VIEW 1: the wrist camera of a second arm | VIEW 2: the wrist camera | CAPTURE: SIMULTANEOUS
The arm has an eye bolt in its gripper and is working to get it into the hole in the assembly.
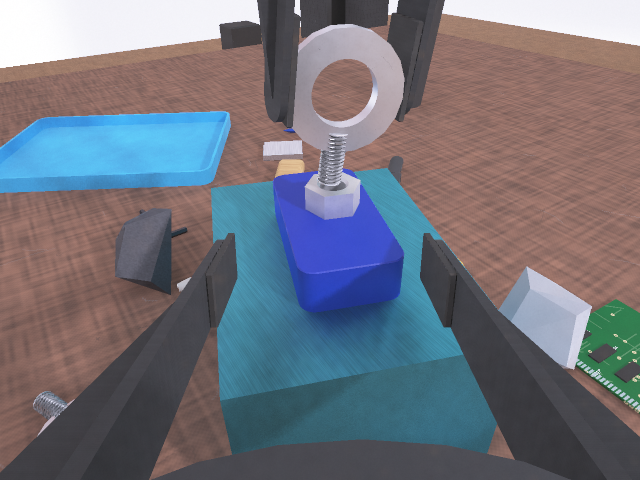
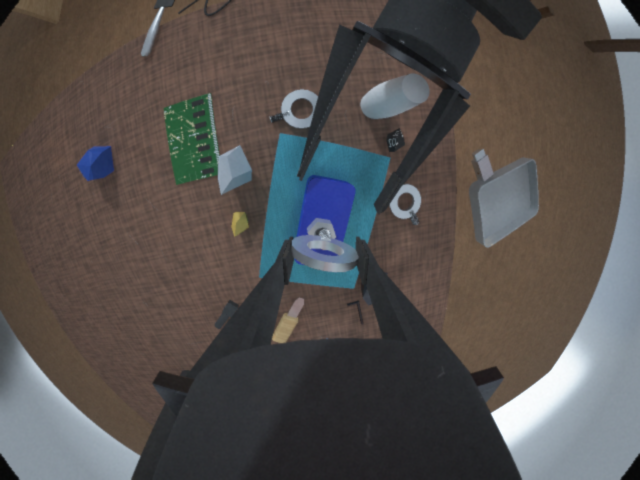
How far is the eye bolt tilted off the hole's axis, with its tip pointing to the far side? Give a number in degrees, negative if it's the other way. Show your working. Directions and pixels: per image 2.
Tip at (325, 234)
50 mm back along its center line: (324, 260)
If it were straight, that would be at (336, 263)
The difference has a component of 7.0 px to the near side
At about 1.43 px/mm, that's 7.0 / 1.43 = 4.9 mm
Its tail end leans asin(4.9 / 50) = 6° that way, so its tip points to the far side
Final answer: 6
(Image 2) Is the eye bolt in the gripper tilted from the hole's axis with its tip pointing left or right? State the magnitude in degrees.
right, 7 deg
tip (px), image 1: (328, 181)
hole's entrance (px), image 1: (332, 183)
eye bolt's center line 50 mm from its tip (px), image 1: (349, 53)
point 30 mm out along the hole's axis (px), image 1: (332, 112)
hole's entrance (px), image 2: (322, 234)
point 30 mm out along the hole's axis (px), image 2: (327, 250)
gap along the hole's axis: 1.9 mm
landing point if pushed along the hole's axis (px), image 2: (324, 234)
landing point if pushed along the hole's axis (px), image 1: (328, 185)
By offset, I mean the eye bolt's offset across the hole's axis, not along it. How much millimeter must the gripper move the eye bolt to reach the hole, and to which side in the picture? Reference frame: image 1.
1.8 mm to the right
